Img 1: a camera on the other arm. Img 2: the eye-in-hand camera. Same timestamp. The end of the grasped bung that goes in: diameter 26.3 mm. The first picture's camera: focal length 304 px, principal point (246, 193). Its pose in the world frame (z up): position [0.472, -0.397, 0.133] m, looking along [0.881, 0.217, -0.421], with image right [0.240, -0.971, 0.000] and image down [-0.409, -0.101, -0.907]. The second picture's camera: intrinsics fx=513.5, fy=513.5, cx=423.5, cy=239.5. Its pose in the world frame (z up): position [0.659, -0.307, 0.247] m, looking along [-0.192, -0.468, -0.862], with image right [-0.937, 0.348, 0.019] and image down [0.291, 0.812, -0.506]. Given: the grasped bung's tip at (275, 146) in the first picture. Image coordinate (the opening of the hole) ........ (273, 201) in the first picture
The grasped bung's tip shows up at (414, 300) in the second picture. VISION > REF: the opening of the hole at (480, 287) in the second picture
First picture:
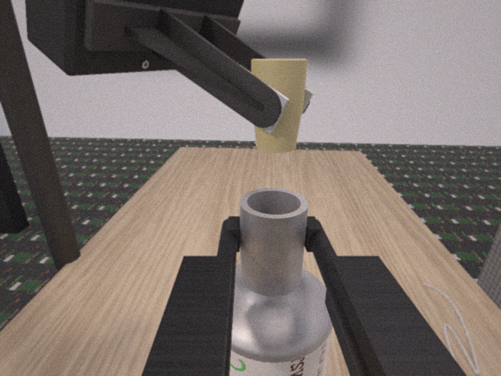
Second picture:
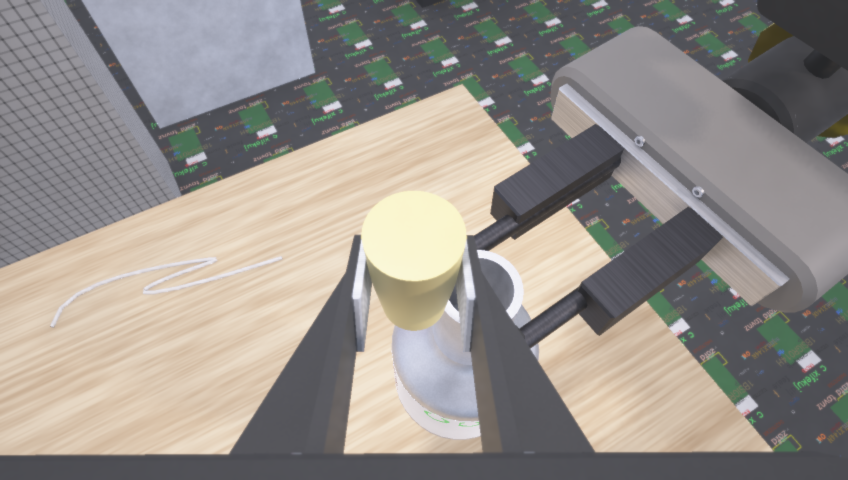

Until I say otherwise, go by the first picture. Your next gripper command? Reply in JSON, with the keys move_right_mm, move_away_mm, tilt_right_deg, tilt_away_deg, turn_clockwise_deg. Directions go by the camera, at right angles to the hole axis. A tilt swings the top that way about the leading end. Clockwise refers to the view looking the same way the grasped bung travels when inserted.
{"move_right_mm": 0.1, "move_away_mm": -29.0, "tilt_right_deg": 0, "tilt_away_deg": 0, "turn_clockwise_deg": 0}
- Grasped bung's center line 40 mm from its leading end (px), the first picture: (278, 68)
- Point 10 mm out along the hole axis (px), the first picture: (274, 182)
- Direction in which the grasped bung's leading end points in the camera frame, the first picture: [0.00, 0.91, 0.42]
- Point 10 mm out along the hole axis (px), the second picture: (483, 276)
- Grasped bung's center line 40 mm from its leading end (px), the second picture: (414, 241)
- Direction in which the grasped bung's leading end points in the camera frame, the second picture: [-0.02, 0.50, 0.86]
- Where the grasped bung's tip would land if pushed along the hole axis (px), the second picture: (414, 321)
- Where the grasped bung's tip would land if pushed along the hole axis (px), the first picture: (274, 179)
